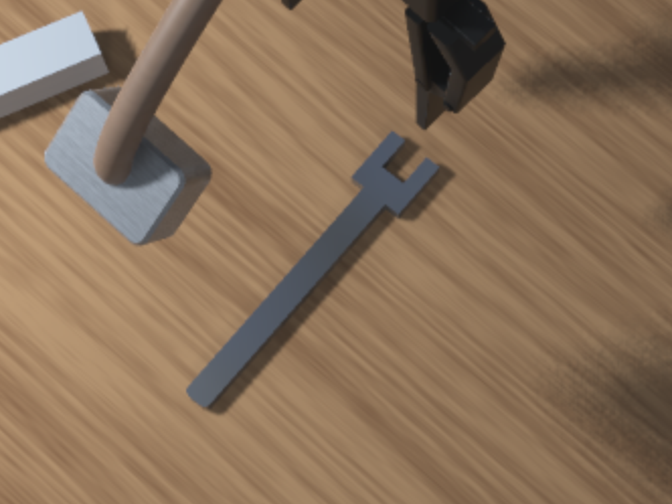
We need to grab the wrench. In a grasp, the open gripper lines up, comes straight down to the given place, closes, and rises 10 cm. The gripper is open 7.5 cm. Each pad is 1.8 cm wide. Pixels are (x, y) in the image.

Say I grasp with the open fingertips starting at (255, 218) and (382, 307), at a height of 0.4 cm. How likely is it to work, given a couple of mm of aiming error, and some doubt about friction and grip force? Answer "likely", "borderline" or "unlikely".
likely
